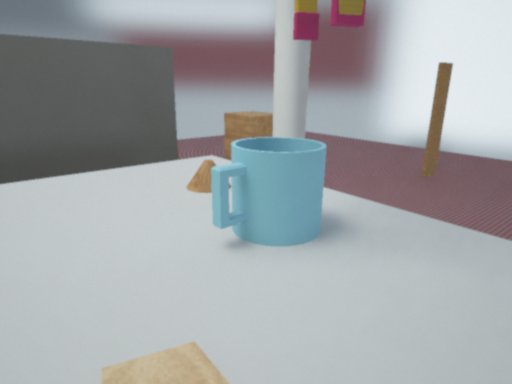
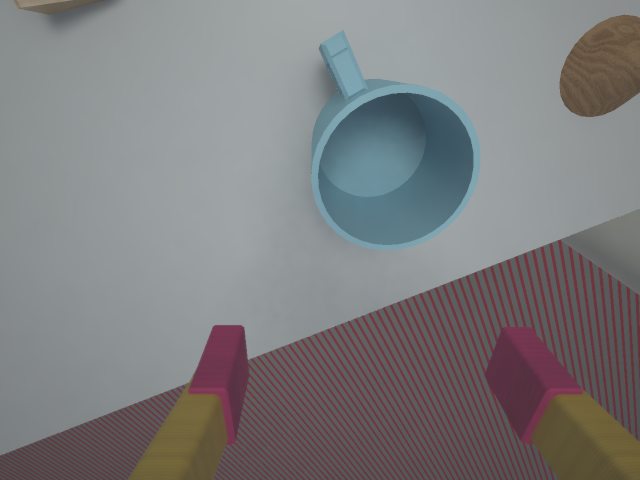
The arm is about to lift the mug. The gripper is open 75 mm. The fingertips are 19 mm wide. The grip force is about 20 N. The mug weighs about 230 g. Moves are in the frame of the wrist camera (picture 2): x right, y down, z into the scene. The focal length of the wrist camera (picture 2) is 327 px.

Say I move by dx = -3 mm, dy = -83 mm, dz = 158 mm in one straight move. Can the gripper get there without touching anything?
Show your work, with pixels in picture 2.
Path of the gripper's tip: [370, 351] to [335, 177]
Height above the table: 174 mm to -4 mm
After 93 mm, a finger hits the mug at [411, 241].
Answer: No.
